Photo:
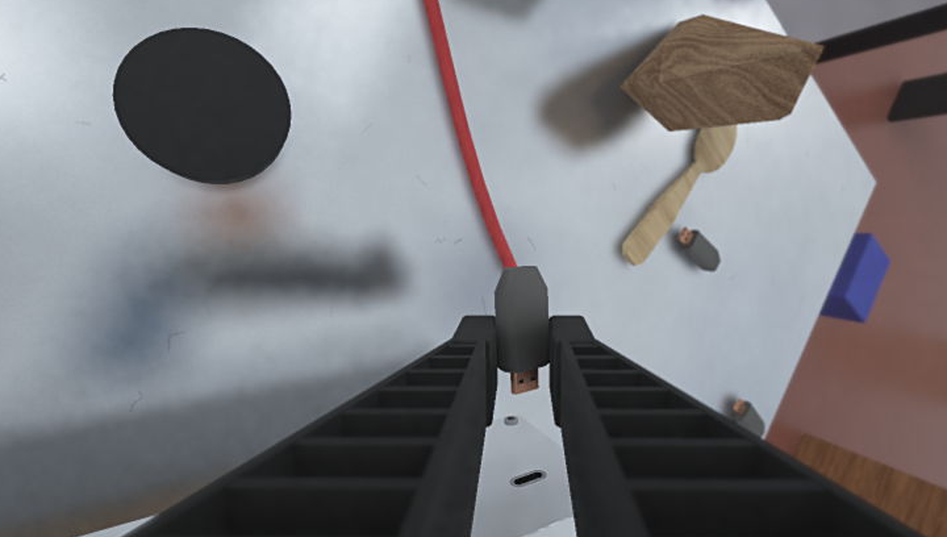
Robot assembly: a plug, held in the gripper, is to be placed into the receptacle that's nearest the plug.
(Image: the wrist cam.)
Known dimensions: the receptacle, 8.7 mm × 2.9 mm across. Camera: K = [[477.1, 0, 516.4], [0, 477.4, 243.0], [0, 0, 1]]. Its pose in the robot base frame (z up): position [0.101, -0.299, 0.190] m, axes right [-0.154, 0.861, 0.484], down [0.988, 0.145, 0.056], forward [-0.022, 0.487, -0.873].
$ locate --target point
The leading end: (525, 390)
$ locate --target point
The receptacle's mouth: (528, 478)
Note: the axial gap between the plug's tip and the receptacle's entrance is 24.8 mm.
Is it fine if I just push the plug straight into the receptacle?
Yes. It's lined up and straight, so guide it straight in.
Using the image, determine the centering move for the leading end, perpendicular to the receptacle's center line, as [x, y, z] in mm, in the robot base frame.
[0.0, -0.1, 0.0]
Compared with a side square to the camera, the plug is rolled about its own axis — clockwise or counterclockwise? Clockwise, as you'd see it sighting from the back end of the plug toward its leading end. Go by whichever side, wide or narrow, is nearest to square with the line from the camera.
counterclockwise
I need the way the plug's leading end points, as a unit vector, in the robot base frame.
[0.98, 0.22, 0.00]
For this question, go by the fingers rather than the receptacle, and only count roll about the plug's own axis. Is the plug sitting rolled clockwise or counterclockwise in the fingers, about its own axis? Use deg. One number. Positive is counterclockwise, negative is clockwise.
30
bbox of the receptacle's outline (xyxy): [514, 472, 542, 484]
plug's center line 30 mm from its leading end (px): (520, 280)
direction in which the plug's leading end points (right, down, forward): [0.04, 1.00, 0.08]
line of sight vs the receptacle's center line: 59°
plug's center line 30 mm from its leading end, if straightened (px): (521, 280)
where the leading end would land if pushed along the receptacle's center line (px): (528, 478)
